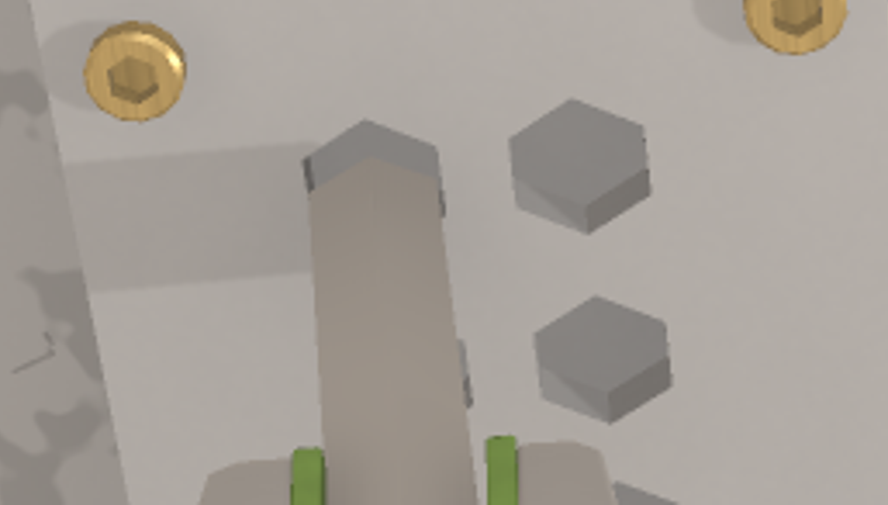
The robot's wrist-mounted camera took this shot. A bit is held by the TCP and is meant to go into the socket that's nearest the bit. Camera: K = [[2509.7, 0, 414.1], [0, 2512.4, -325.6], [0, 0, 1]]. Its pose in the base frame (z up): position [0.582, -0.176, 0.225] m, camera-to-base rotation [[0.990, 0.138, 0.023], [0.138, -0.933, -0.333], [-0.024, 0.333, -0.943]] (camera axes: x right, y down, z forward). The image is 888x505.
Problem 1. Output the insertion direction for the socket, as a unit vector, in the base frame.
[0.00, 0.00, -1.00]
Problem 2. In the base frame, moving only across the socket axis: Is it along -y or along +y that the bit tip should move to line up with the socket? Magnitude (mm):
+y, 1.0 mm
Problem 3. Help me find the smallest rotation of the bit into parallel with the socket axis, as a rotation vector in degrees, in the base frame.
[-7, -7, 0]
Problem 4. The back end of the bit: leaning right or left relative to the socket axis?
right
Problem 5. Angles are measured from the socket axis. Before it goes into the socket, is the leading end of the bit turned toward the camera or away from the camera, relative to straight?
toward
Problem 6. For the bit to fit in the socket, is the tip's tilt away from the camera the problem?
No
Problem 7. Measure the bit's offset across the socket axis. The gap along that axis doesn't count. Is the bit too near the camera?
No
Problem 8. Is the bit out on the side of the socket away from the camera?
Yes
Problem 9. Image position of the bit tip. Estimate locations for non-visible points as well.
(375,209)
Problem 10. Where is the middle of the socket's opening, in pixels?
(374,187)
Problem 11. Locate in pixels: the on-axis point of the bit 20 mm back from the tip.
(398,458)
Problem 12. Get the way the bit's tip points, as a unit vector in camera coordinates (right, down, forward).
[-0.08, -0.46, 0.89]
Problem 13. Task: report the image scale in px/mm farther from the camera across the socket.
14.8
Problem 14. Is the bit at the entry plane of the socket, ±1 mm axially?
yes
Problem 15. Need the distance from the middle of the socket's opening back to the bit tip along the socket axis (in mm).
0.7 mm
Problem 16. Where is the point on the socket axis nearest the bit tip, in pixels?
(374,193)
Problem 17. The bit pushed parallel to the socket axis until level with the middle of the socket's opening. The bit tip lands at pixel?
(375,203)
